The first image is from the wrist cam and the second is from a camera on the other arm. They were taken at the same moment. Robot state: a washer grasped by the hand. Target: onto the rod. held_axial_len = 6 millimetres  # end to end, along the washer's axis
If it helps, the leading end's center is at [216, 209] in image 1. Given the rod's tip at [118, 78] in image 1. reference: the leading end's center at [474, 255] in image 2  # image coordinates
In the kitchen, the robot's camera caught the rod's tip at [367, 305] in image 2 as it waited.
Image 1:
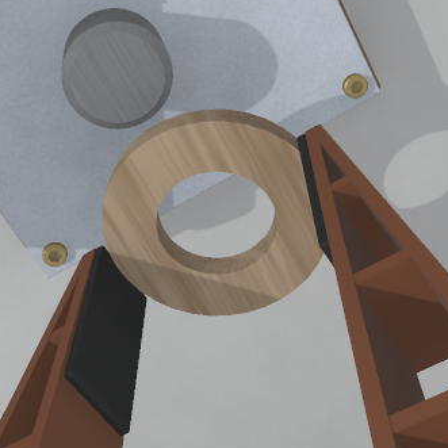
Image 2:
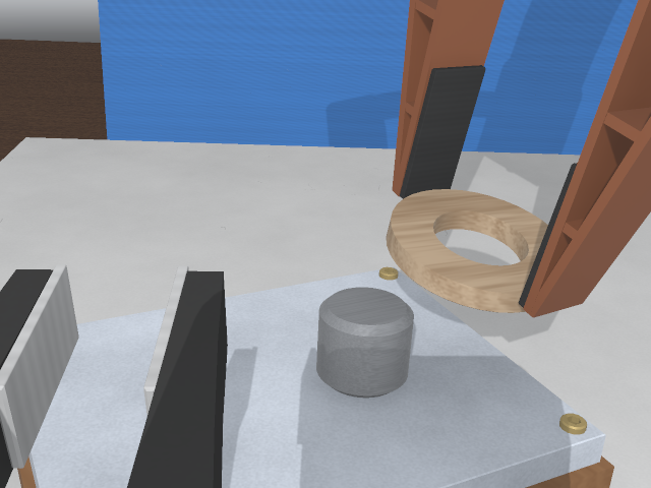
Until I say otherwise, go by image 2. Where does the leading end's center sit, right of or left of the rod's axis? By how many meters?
Right, 0.0263 m

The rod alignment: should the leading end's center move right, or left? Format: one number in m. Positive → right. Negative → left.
-0.0263

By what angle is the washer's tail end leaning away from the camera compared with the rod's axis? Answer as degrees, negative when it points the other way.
-8.4

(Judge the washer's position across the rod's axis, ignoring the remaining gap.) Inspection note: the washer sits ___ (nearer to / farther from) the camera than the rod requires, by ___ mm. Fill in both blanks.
Farther from, 23.9 mm

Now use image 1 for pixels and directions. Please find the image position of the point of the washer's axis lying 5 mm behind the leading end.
[216, 221]

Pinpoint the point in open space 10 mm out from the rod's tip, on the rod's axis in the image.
[120, 91]

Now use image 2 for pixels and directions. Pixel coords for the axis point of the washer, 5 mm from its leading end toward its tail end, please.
[479, 240]

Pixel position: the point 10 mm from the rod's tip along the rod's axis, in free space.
[369, 269]

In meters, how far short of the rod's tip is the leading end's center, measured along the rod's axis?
0.0061 m

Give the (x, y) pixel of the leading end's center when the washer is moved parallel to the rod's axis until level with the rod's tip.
[471, 275]

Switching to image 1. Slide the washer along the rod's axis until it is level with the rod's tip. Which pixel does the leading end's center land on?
[212, 198]

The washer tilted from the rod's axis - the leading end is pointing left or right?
Right

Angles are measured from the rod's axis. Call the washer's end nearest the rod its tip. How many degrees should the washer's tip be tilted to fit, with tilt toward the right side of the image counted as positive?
-10.9°

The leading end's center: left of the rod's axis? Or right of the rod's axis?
Right

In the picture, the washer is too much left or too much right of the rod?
Too much right
